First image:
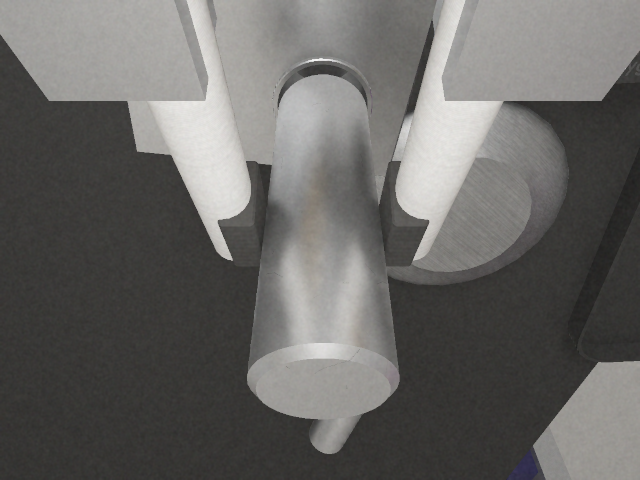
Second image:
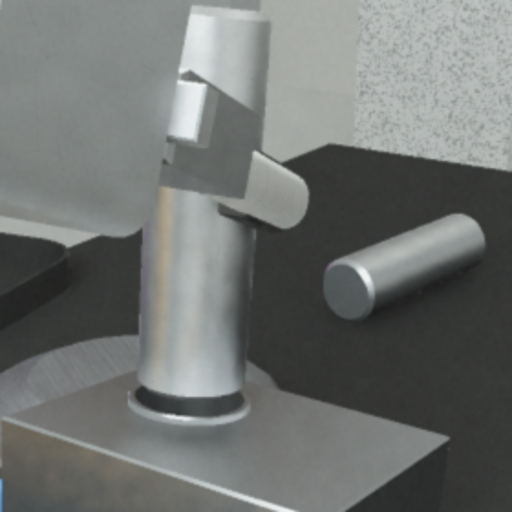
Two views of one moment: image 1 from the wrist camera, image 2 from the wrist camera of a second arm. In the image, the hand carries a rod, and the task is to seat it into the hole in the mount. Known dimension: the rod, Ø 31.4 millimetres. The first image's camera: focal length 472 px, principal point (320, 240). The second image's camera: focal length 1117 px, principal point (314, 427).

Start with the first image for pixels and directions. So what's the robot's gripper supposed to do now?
It's lined up and straight, so slide it straight in.
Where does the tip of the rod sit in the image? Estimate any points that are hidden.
(322, 113)
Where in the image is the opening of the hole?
(322, 107)
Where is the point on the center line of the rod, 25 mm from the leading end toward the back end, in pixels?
(322, 155)
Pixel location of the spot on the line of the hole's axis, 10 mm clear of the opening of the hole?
(322, 123)
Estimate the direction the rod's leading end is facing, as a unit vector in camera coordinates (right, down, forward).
[0.00, -0.73, 0.68]
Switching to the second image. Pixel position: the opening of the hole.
(189, 396)
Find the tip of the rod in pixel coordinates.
(190, 385)
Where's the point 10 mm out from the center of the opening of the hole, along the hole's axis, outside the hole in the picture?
(191, 364)
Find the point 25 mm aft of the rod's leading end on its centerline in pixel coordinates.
(195, 302)
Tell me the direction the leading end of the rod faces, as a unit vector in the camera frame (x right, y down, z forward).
[-0.09, 0.93, 0.35]
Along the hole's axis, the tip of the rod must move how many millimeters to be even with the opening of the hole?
4 mm
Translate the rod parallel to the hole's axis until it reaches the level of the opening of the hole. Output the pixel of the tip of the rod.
(190, 396)
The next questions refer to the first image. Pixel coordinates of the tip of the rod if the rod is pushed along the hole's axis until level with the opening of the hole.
(322, 107)
